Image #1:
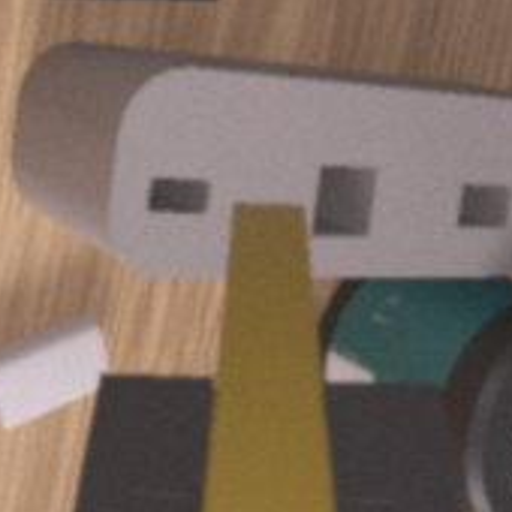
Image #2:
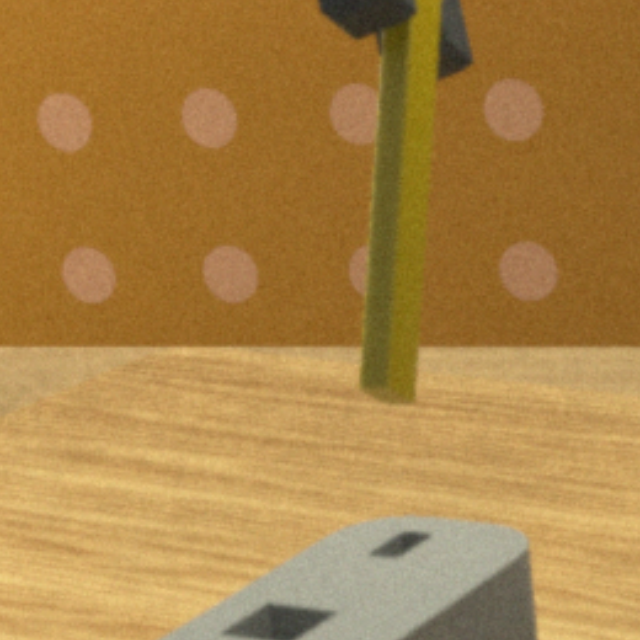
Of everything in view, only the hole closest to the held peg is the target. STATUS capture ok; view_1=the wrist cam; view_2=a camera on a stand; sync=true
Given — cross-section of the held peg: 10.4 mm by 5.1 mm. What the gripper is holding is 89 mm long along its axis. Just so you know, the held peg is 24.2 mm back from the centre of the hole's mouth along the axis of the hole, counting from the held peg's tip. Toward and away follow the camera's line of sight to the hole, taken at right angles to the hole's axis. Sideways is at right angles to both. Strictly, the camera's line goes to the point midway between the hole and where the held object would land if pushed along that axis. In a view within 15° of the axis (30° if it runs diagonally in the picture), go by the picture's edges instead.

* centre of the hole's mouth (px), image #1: (179, 195)
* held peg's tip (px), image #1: (268, 220)
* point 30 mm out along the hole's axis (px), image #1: (281, 240)
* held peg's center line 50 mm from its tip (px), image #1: (268, 377)
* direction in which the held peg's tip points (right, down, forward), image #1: [0.02, -0.21, 0.98]
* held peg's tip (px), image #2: (387, 396)
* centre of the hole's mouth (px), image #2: (400, 544)
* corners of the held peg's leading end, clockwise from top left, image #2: (356, 388), (387, 386), (416, 404), (386, 405)
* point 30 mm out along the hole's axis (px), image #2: (378, 355)
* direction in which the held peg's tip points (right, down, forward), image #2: [-0.06, 0.99, -0.14]
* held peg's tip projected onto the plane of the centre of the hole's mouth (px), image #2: (404, 548)
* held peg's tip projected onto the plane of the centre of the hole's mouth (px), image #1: (188, 186)
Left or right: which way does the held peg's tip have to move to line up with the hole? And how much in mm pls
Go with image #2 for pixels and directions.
left, 0.6 mm
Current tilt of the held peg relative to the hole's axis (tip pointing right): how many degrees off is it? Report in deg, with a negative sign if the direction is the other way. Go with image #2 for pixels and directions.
-10.2
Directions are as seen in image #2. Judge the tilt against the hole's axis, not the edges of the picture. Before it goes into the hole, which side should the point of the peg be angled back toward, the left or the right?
It should be angled back toward the right.
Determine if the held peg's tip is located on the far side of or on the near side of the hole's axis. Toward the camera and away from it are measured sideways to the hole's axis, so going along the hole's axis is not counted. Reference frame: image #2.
near side
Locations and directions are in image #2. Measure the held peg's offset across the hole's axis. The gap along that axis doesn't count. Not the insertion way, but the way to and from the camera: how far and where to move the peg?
2.0 mm farther from the camera
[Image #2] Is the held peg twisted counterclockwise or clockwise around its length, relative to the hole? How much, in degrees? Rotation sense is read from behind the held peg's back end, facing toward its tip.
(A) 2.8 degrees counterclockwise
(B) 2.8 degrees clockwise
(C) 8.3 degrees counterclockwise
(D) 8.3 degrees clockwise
C
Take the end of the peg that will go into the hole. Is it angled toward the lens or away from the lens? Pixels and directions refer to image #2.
Toward the lens
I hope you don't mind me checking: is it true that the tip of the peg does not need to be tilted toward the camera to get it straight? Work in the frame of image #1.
No
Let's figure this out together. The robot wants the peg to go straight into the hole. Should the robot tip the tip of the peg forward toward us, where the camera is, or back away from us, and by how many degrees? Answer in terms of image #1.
Forward toward us, 27.7 degrees.
